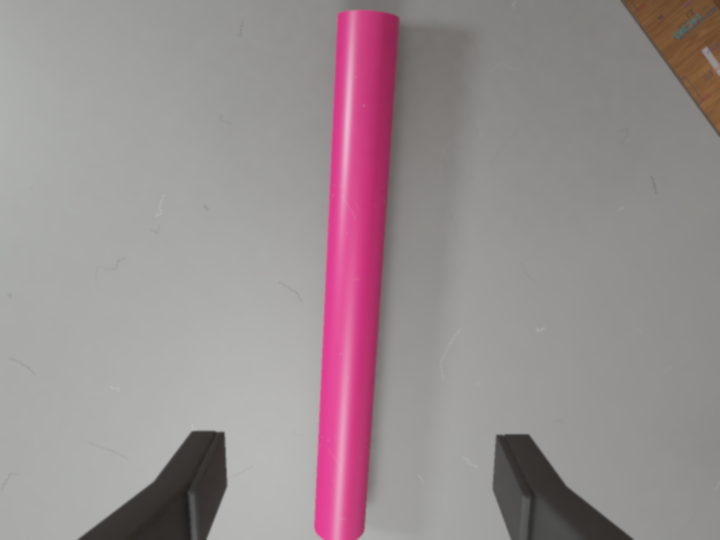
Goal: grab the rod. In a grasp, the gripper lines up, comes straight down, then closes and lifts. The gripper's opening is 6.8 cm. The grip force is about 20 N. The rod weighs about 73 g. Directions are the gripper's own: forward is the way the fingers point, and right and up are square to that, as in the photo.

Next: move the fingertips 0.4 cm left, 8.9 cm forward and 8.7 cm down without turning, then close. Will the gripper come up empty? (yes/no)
no

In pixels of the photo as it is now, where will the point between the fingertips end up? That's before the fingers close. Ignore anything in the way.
[349, 529]
